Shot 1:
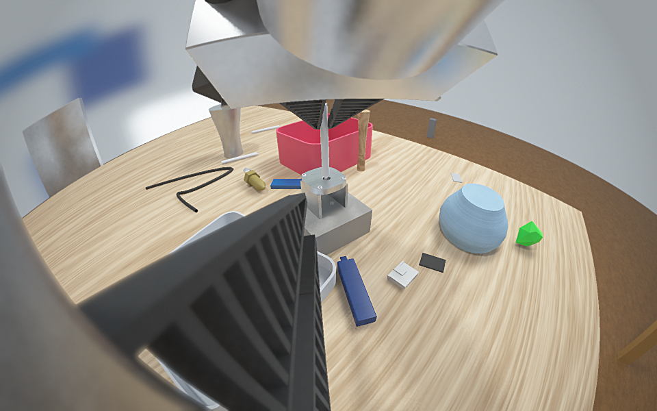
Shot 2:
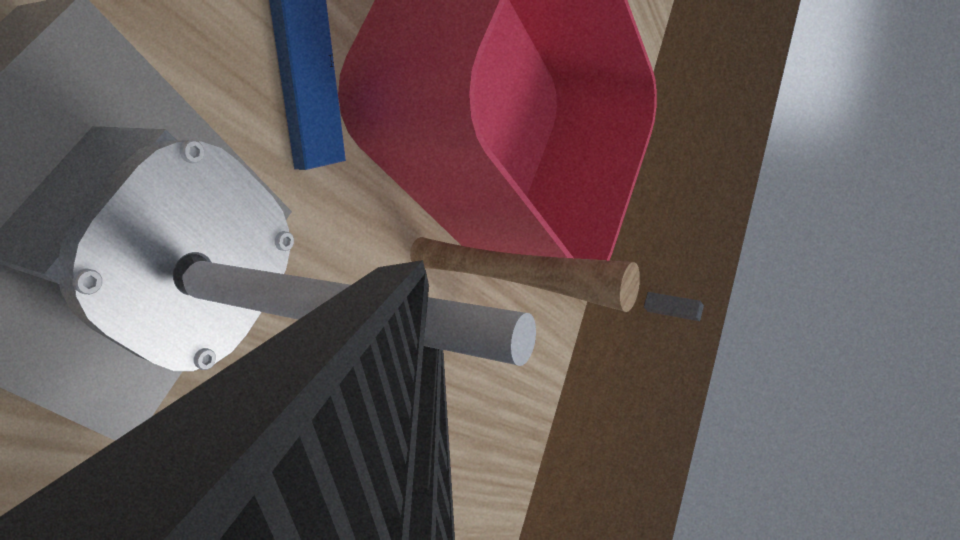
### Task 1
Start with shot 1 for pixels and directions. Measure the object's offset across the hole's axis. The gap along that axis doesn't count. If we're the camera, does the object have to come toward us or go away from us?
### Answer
away from us

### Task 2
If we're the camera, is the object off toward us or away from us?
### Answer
toward us

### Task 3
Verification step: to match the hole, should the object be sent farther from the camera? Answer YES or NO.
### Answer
YES

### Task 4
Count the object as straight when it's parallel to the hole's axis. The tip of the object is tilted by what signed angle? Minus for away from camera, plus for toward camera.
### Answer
+4°

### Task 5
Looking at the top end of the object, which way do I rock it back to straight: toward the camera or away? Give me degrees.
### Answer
Toward the camera, 4°

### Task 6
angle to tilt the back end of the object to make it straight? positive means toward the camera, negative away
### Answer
+4°
